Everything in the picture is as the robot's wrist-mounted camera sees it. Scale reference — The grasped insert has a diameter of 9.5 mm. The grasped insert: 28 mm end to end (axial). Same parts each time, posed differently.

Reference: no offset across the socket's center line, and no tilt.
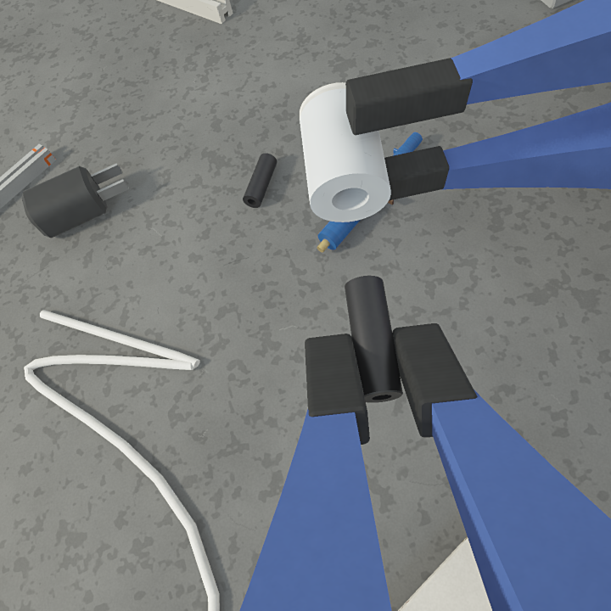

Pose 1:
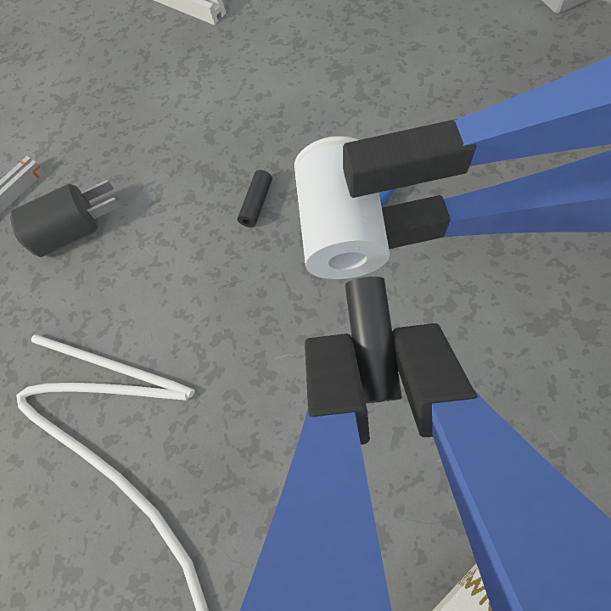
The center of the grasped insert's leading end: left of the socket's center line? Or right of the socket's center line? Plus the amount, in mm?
3.4 mm right

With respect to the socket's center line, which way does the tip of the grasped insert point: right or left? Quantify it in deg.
1° right

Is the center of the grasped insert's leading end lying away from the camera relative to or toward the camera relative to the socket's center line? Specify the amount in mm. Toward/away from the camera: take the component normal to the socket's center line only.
5.1 mm toward

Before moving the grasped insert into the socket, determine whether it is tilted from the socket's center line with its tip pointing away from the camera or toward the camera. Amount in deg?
9° toward

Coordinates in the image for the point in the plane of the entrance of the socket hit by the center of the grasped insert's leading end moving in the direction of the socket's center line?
(359, 250)
